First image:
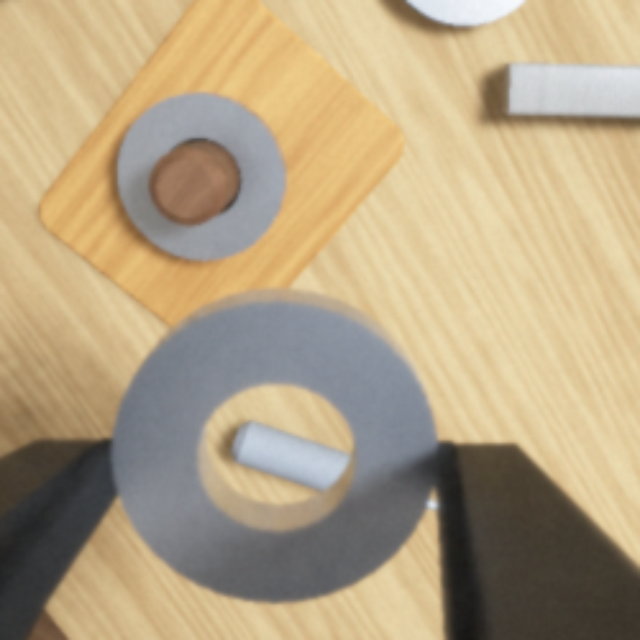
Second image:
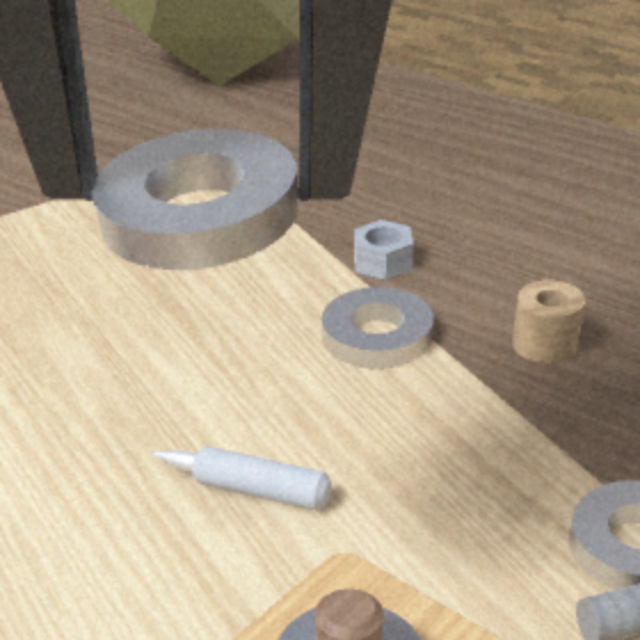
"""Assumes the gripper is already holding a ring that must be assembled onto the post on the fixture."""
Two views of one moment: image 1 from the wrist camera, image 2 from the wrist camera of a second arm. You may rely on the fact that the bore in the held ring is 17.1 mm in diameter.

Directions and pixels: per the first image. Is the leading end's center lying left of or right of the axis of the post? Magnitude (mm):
25.7 mm right

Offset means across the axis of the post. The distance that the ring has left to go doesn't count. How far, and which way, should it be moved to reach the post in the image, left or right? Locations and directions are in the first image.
25.7 mm left

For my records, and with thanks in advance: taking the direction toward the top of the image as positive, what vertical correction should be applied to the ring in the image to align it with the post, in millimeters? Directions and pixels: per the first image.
+18.2 mm

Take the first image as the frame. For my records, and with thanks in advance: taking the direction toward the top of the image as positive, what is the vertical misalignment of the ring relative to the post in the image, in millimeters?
-18.2 mm
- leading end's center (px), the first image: [280, 436]
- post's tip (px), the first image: [185, 189]
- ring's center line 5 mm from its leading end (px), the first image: [278, 452]
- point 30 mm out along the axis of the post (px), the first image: [150, 211]
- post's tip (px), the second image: [349, 607]
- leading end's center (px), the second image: [199, 215]
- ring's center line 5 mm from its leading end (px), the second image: [195, 189]
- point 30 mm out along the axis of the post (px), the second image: [349, 507]
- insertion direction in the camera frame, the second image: [0.04, 0.67, 0.74]
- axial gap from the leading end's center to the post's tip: 84.2 mm
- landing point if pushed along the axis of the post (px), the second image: [235, 552]
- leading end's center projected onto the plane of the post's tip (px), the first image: [319, 279]

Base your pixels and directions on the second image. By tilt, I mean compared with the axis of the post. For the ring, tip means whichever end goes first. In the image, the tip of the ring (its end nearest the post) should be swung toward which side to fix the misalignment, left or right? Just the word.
left

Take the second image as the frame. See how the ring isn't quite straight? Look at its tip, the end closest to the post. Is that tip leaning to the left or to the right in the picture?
Right

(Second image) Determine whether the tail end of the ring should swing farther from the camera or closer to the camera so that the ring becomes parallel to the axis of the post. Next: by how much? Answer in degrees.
1° farther
